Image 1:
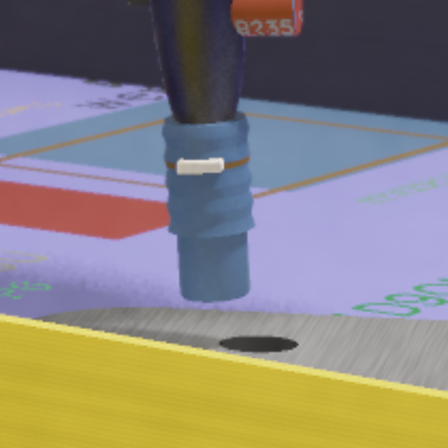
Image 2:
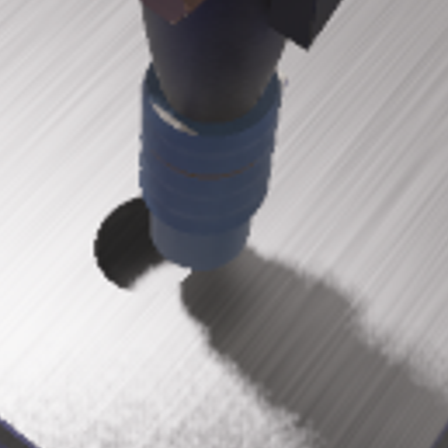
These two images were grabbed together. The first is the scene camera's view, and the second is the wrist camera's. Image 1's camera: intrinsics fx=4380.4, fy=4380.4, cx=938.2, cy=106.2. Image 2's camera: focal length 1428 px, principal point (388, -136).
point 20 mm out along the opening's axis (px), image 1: (262, 178)
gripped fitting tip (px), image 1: (215, 293)
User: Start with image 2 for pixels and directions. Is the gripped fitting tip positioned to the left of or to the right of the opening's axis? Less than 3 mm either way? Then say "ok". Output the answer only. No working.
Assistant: right
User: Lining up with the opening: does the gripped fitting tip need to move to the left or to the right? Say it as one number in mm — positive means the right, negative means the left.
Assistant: -4.4
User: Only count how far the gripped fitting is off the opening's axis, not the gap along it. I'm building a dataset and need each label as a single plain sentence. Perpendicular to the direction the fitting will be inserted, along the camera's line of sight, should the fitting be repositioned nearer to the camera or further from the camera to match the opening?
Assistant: It should be repositioned further from the camera.
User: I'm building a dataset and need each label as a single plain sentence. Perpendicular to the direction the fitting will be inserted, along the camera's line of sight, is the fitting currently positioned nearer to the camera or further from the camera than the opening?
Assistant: It is positioned nearer to the camera.
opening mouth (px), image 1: (258, 344)
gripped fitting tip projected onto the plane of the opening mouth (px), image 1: (214, 344)
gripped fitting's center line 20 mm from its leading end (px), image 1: (205, 128)
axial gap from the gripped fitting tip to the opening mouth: 6.1 mm
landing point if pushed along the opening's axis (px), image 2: (204, 262)
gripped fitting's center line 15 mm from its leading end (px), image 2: (208, 128)
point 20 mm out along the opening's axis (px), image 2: (128, 115)
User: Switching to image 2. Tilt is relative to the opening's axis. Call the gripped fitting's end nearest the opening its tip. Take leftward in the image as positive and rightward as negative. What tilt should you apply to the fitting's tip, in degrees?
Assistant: -5°
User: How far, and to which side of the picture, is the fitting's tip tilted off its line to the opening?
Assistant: 5° to the left
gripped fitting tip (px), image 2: (200, 227)
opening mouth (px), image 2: (148, 242)
